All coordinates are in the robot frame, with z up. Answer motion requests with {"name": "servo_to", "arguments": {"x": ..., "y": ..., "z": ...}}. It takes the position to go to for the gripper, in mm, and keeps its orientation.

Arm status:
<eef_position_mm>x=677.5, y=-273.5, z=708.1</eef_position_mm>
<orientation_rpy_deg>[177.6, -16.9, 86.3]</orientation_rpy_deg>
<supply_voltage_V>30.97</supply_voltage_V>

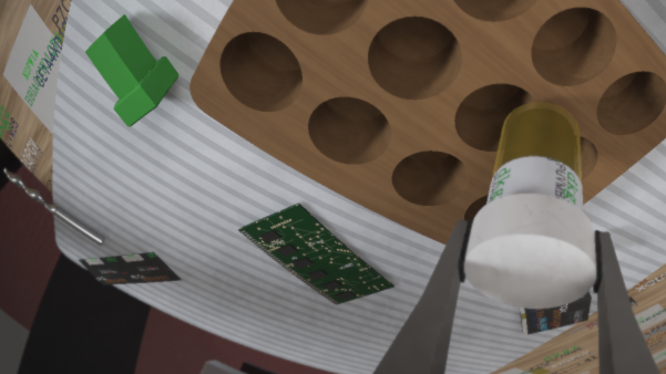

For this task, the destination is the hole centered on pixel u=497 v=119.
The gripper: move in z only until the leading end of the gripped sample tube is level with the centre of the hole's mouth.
{"name": "servo_to", "arguments": {"x": 677.5, "y": -273.5, "z": 702.8}}

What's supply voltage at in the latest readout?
30.97 V
